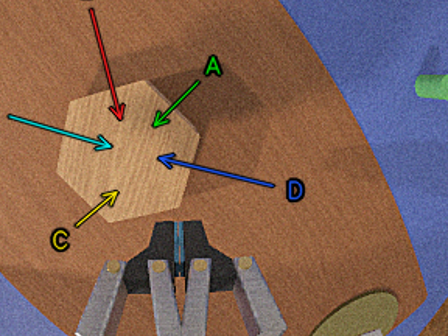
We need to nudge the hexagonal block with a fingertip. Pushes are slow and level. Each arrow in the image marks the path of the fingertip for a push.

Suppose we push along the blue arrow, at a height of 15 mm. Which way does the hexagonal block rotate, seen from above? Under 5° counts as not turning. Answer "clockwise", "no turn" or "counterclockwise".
no turn
